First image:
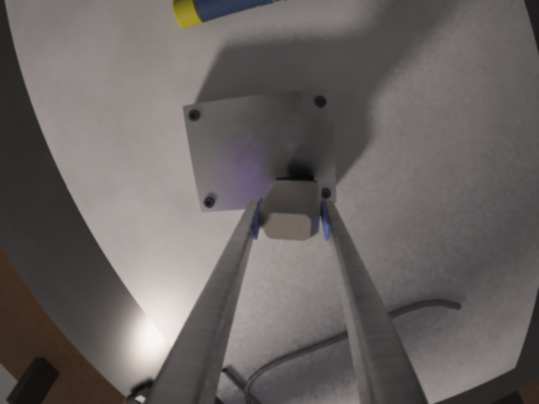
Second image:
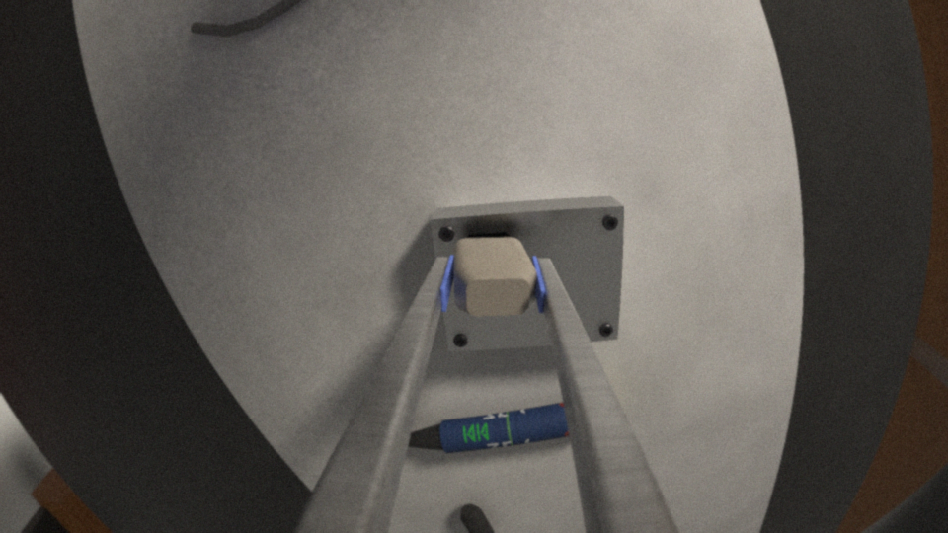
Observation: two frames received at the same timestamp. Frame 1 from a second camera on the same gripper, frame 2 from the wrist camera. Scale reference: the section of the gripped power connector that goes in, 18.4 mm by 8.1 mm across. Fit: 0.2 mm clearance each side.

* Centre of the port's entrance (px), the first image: (295, 184)
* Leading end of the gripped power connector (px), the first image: (297, 187)
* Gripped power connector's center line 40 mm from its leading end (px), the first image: (287, 226)
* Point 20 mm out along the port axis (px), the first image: (296, 199)
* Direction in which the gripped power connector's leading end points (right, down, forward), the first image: [0.15, -0.41, 0.90]
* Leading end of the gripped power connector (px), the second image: (485, 248)
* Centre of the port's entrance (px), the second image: (488, 244)
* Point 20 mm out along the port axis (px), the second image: (487, 264)
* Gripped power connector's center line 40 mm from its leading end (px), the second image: (498, 297)
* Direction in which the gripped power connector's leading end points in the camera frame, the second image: [-0.05, -0.37, 0.93]
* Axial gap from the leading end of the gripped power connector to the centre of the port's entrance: 4.4 mm
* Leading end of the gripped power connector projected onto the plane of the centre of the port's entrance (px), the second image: (485, 244)
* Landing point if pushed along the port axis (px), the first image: (297, 184)

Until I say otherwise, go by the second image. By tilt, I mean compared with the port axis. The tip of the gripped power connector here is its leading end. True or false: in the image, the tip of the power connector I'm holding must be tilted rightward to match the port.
True

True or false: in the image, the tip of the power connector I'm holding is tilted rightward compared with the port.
False

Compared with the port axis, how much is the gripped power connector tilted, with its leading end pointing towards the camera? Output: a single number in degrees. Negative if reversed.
-1

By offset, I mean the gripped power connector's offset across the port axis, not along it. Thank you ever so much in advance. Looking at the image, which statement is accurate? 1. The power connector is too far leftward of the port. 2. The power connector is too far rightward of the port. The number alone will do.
1

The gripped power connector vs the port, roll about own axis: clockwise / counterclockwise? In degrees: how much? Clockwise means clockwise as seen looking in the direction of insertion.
Clockwise, 5 deg

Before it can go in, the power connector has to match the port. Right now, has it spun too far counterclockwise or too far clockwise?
clockwise
